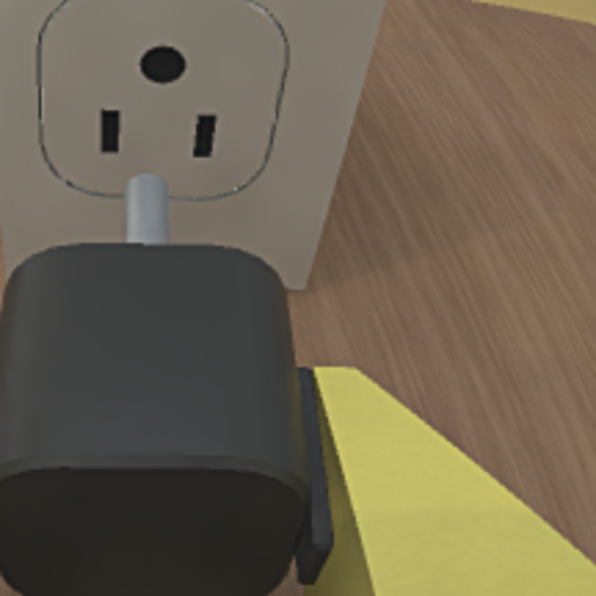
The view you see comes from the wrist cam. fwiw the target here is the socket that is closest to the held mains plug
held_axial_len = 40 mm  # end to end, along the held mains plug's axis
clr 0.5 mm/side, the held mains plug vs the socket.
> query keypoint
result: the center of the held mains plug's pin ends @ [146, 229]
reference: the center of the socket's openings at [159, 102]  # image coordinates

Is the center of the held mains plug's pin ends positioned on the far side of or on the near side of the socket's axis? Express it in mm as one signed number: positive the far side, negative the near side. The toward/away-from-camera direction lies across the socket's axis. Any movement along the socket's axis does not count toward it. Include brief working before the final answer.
Tip at [146, 229], socket at [159, 102]
Gap along the axis ≈ 22.4 mm
Pushed straight in, it lands at [146, 118]
Its miss has a component of 15.6 px to the far side
Scale that way ≈ 6.15 px/mm
Offset = 15.6 / 6.15 = 2.5 mm
Answer: +2.5

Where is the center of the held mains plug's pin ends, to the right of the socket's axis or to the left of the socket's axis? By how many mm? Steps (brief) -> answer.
Tip at [146, 229], socket at [159, 102]
Gap along the axis ≈ 22.4 mm
Pushed straight in, it lands at [146, 118]
Its miss has a component of 13.9 px left
Scale that way ≈ 7.65 px/mm
Offset = 13.9 / 7.65 = 1.8 mm
Answer: left, 1.8 mm
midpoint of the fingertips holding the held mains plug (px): [143, 390]
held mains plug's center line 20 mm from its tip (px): [144, 363]
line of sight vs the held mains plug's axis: 41°
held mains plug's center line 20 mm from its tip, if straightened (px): [147, 367]
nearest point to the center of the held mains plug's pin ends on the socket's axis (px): [162, 212]
